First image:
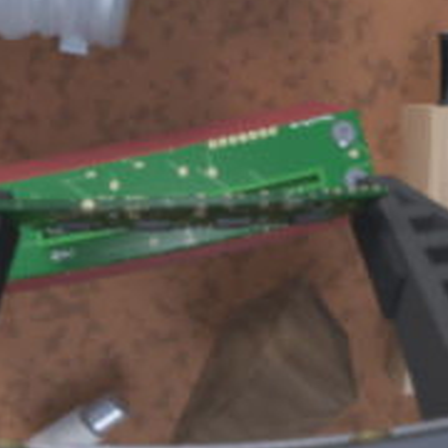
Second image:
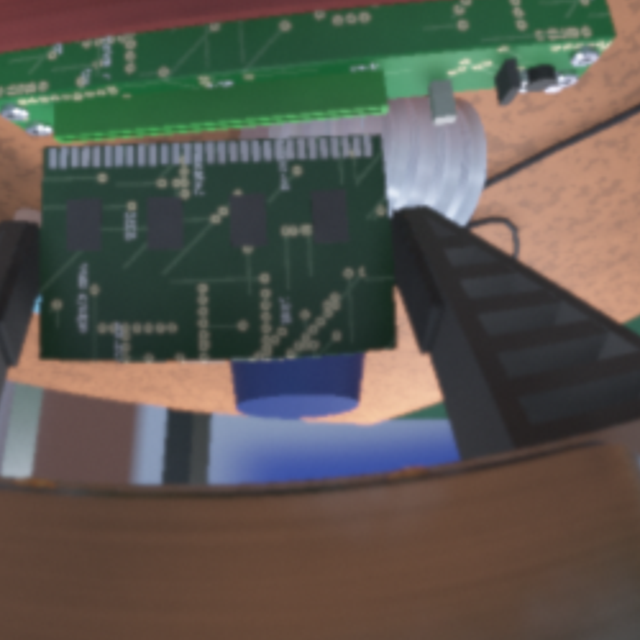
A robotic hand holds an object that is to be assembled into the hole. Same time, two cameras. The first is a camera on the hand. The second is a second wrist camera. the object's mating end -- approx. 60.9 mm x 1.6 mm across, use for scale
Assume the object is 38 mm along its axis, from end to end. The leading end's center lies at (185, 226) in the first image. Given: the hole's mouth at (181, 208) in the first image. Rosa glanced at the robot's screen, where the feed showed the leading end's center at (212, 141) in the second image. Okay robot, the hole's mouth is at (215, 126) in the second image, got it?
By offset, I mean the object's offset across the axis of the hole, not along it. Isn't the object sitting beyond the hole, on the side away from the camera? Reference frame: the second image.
No

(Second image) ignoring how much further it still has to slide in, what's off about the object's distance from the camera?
it's too close

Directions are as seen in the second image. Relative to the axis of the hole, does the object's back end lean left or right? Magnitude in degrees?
0°

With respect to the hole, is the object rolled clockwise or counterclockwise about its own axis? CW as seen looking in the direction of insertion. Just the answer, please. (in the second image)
Clockwise

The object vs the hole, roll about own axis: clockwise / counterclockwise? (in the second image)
Clockwise
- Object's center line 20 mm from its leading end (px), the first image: (184, 215)
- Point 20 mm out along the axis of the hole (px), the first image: (180, 195)
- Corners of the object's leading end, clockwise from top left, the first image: (44, 225), (325, 215), (326, 222), (44, 232)
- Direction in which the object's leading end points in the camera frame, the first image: [0.07, 0.31, 0.95]
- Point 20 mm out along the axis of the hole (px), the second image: (219, 234)
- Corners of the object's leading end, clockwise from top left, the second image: (48, 146), (376, 133), (374, 136), (50, 148)
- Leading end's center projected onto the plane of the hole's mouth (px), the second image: (211, 119)
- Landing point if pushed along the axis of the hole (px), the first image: (185, 228)
